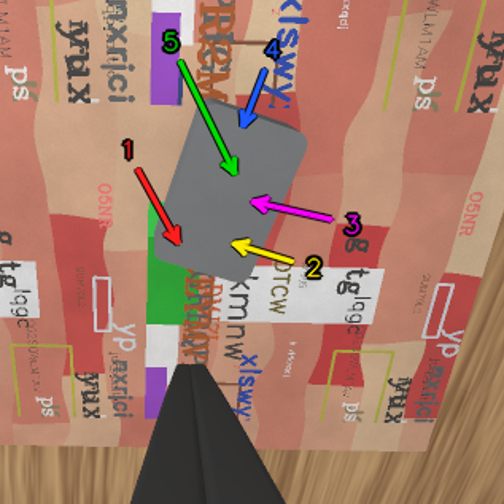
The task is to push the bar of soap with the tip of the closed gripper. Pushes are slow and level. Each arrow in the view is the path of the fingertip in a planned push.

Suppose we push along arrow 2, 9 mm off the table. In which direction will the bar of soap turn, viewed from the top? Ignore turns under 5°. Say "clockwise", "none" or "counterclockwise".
clockwise
